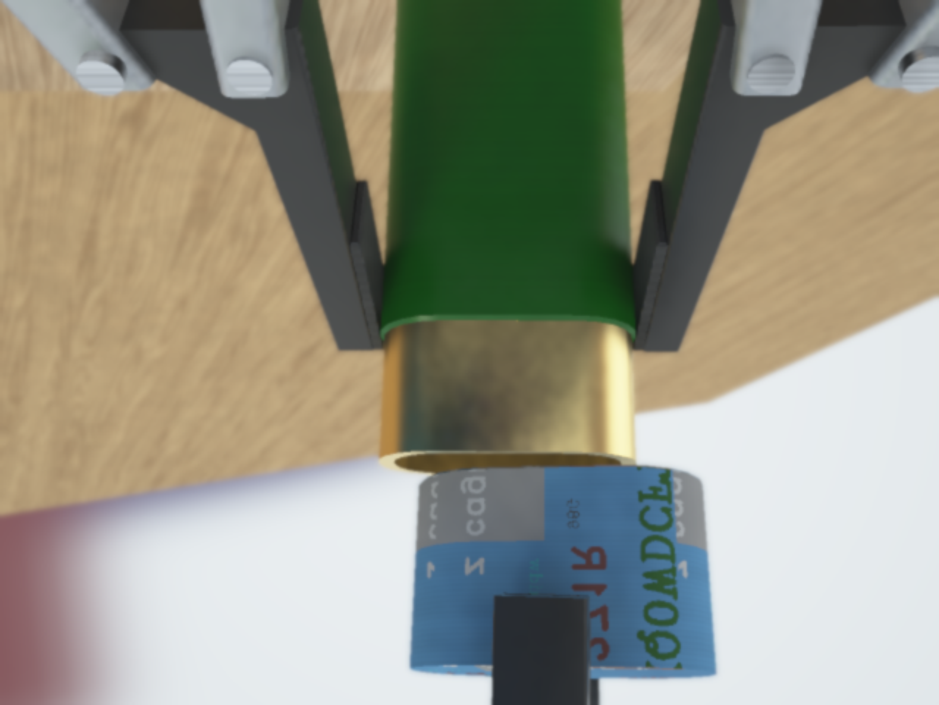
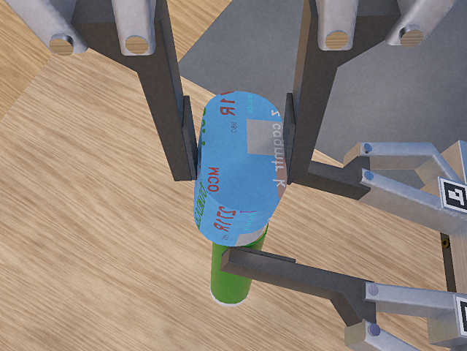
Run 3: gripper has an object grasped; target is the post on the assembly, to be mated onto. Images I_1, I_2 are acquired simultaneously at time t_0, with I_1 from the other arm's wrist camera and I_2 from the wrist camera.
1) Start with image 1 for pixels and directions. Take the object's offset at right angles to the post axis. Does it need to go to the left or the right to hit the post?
left

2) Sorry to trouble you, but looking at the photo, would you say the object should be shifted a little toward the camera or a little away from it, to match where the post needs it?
toward

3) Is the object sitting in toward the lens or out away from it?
out

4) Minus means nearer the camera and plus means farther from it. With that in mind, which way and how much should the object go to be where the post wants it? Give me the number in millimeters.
-5.6 mm

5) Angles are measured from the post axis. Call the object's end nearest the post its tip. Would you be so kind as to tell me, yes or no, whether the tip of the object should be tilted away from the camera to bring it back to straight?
No

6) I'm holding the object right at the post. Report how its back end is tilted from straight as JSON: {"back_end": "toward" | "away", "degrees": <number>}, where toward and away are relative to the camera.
{"back_end": "toward", "degrees": 6}

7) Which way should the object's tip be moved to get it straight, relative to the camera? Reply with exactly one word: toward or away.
toward
